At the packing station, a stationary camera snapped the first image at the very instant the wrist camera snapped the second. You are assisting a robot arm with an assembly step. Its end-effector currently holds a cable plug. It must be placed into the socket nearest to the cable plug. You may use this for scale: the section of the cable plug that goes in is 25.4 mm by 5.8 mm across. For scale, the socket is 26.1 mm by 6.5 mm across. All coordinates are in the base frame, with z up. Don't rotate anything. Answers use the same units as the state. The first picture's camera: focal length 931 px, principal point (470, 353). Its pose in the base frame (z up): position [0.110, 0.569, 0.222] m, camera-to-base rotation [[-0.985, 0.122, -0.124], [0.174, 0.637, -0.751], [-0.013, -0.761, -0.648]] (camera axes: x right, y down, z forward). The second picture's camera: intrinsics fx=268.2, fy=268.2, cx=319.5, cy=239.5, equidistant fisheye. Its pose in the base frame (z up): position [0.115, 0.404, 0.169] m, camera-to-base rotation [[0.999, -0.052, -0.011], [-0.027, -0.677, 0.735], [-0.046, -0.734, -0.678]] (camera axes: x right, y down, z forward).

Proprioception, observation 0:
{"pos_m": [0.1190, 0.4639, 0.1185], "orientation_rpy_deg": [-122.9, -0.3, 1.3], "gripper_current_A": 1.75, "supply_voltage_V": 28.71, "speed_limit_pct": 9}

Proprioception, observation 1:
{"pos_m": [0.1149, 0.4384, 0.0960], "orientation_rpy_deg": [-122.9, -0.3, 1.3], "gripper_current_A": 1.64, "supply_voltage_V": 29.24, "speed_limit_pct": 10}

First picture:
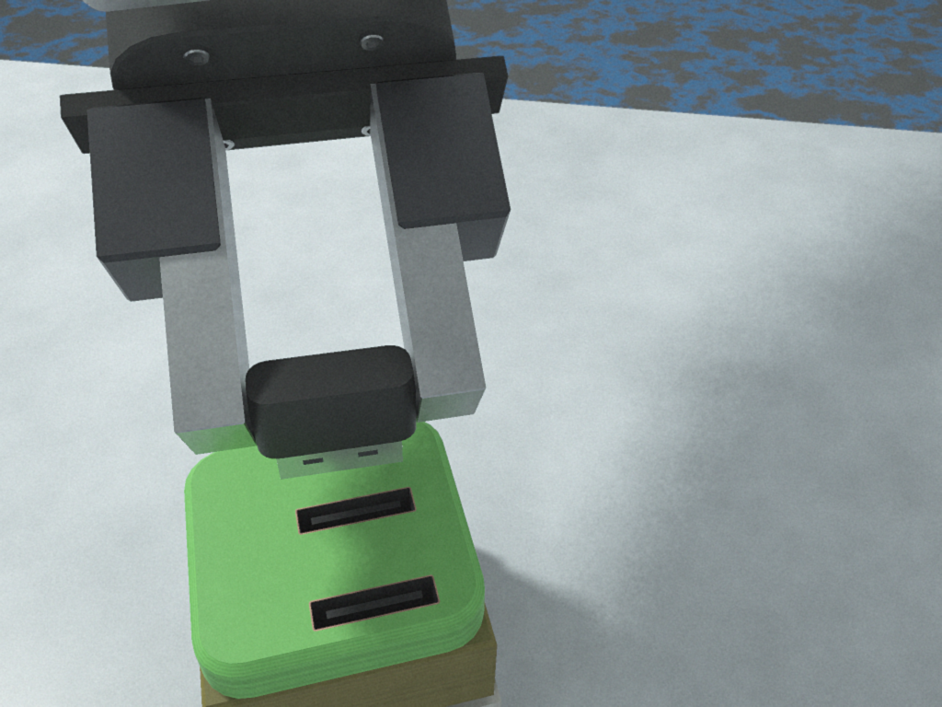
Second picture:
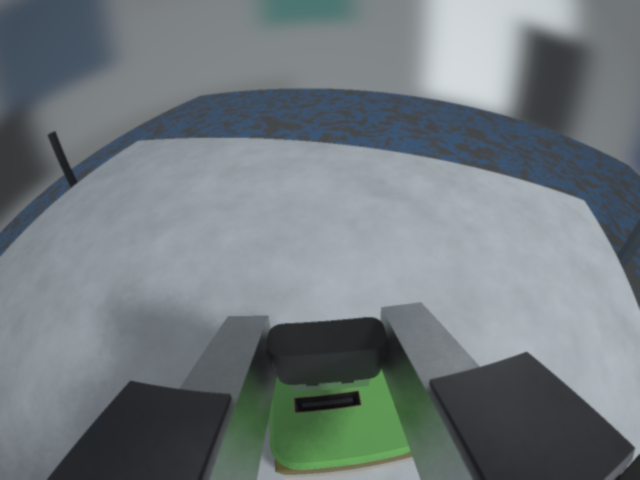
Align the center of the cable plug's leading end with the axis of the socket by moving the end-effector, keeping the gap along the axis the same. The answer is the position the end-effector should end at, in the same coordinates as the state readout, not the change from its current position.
[0.1132, 0.4376, 0.0961]
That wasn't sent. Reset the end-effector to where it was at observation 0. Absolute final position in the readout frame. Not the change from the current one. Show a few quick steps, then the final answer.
Now at [0.1149, 0.4384, 0.0960]
Move by [0.0041, 0.0255, 0.0225]
x: 0.1149 + 0.0041 = 0.1190
y: 0.4384 + 0.0255 = 0.4639
z: 0.0960 + 0.0225 = 0.1185
Answer: [0.1190, 0.4639, 0.1185]
